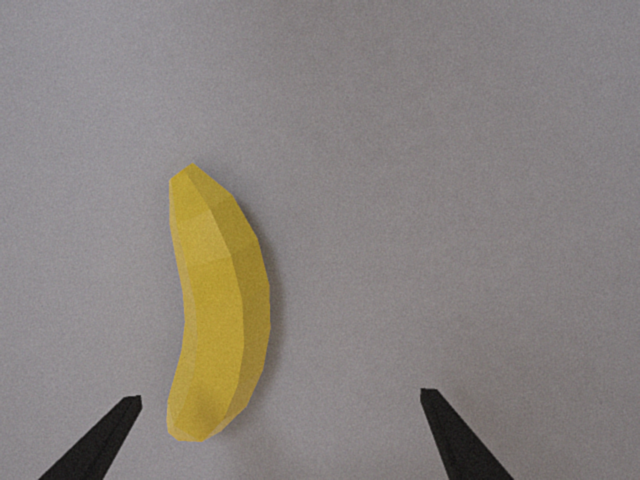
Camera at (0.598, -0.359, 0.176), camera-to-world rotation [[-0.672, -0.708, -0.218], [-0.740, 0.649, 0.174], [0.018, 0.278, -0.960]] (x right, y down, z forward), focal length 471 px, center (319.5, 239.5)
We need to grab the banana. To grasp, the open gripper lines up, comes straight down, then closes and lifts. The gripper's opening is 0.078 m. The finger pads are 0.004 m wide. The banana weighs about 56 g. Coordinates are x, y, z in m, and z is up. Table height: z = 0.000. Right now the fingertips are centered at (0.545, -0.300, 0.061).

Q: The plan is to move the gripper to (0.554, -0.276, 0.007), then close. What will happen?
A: It's held firmly, and lifts cleanly.

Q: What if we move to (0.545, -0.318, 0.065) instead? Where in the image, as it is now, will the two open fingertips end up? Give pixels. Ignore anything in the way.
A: (182, 370) and (476, 363)

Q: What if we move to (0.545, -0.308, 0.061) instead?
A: (162, 383) and (442, 376)
